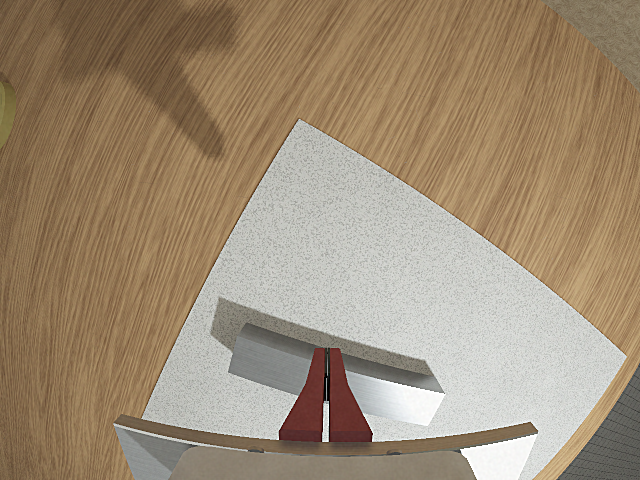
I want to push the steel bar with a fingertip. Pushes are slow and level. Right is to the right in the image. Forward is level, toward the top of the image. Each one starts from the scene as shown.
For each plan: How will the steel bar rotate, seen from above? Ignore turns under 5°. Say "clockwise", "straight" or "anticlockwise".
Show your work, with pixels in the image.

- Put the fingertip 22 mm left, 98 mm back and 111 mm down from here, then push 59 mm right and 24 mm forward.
Center of mass: (338, 379)
Path: (302, 400) to (372, 377)
Looking along the push, its line passes 15 mm right of the center of mass.
Pushing on the right turns it counterclockwise.
Answer: anticlockwise

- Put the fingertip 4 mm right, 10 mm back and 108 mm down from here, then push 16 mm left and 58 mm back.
Center of mass: (338, 379)
Path: (333, 307) to (312, 373)
Looking along the push, its line passes 21 mm right of the center of mass.
Pushing on the right turns it counterclockwise.
Answer: anticlockwise

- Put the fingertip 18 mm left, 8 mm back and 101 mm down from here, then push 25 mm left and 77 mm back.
Center of mass: (338, 379)
Path: (304, 307) to (275, 392)
Looking along the push, its line passes 44 mm right of the center of mass.
Pushing on the right turns it counterclockwise.
Answer: anticlockwise

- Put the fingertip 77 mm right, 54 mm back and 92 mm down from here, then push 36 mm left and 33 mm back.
Center of mass: (338, 379)
Path: (425, 365) to (377, 401)
Looking along the push, its line passes 34 mm left of the center of mass.
Pushing on the left turns it clockwise.
Answer: clockwise

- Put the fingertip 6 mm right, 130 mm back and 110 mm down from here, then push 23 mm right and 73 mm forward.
Center of mass: (338, 379)
Path: (334, 429) to (363, 360)
Looking along the push, its line passes 16 mm right of the center of mass.
Pushing on the right turns it counterclockwise.
Answer: anticlockwise
